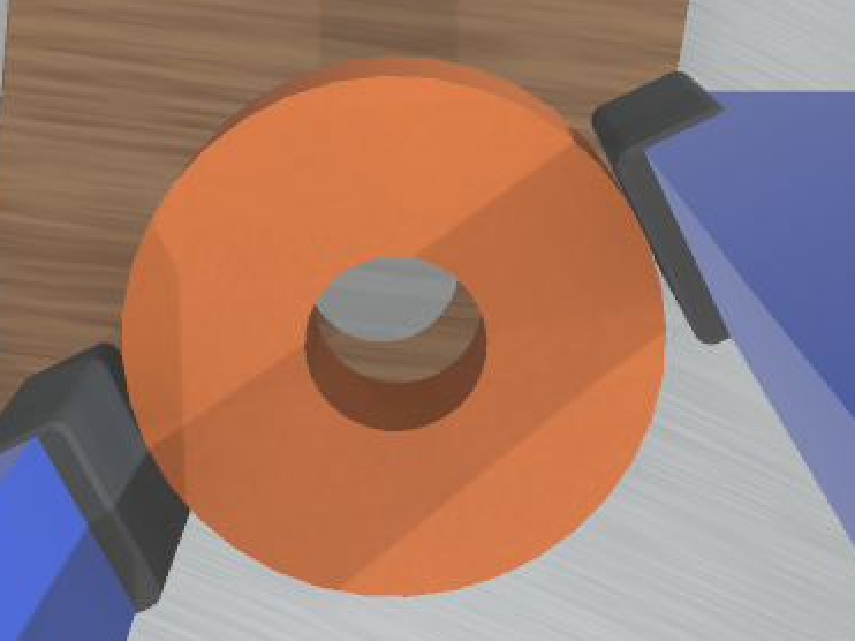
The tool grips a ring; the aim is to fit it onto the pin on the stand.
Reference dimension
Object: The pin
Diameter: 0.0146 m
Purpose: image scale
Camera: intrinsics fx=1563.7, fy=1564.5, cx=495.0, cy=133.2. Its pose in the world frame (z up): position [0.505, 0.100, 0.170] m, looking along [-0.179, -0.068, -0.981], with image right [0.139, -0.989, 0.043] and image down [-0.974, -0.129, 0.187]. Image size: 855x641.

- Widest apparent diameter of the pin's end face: 153 px
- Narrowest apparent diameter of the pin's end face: 146 px
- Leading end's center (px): [398, 303]
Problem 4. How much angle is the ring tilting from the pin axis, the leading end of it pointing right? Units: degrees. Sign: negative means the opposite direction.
0.0
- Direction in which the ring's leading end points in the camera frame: [-0.04, -0.19, 0.98]
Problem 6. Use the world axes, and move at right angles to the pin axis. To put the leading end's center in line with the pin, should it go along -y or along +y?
+y
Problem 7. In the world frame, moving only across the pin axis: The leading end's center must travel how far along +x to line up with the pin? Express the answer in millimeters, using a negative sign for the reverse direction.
0
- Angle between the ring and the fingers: 0.0°
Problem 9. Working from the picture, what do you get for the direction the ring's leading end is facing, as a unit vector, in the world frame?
[0.00, 0.00, -1.00]
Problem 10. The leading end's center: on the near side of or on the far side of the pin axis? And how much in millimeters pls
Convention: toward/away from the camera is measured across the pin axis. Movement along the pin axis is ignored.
Far side, 1 mm
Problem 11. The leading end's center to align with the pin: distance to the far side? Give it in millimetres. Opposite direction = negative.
-1
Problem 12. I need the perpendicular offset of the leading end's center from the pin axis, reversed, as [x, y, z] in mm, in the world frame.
[0.5, 1.8, 0.0]
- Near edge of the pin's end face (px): [387, 194]
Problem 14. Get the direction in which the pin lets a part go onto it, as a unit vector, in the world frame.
[0.00, 0.00, -1.00]
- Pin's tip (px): [381, 268]
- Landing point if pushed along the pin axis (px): [400, 275]
